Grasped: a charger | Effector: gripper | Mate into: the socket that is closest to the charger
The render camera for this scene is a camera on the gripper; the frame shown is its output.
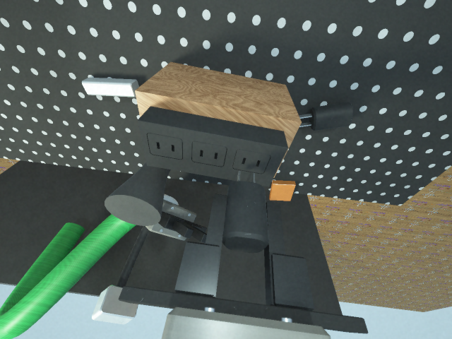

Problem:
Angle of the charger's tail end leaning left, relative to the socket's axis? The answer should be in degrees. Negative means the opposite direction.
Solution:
0.0
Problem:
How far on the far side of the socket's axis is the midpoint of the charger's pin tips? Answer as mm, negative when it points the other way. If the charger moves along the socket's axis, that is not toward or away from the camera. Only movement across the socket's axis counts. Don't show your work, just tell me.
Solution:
8
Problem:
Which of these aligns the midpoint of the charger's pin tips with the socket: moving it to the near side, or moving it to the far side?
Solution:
Near side
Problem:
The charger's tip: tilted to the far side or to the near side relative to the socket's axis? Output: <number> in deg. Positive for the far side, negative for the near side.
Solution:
0.0
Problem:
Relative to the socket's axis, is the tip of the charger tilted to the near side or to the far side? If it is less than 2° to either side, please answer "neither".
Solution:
neither
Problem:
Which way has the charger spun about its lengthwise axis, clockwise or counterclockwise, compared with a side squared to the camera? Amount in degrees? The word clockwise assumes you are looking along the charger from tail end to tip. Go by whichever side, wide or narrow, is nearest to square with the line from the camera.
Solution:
Clockwise, 9.7°
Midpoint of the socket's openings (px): x=250, y=162
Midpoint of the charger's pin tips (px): x=246, y=174
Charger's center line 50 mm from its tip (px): x=245, y=226
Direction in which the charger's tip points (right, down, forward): [0.09, -0.68, 0.73]
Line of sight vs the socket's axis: 41.4°
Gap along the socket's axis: 6 mm
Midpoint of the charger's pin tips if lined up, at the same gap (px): x=251, y=167
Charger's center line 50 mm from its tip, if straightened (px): x=245, y=226
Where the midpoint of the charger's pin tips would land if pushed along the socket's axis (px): x=246, y=169
